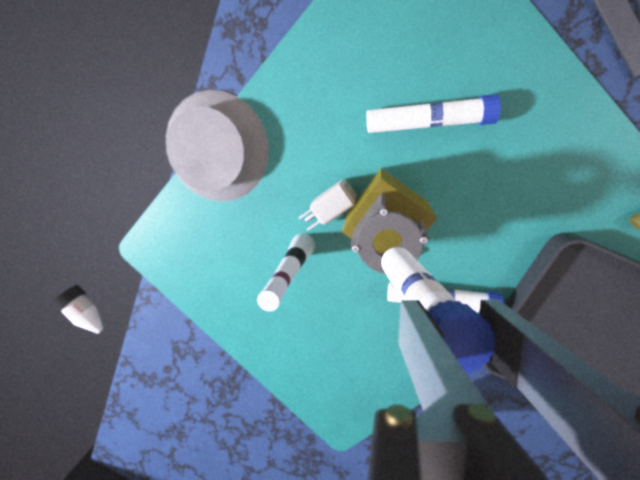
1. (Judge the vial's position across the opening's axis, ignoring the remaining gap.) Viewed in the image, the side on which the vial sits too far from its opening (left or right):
Right
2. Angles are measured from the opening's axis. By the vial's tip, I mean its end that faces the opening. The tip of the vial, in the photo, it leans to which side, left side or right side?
left
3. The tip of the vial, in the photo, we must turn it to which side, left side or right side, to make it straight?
right
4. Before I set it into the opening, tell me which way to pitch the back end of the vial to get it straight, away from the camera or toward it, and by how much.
Away from the camera by 5°
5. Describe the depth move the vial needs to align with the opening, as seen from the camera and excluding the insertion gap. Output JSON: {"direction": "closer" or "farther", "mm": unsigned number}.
{"direction": "closer", "mm": 5.3}
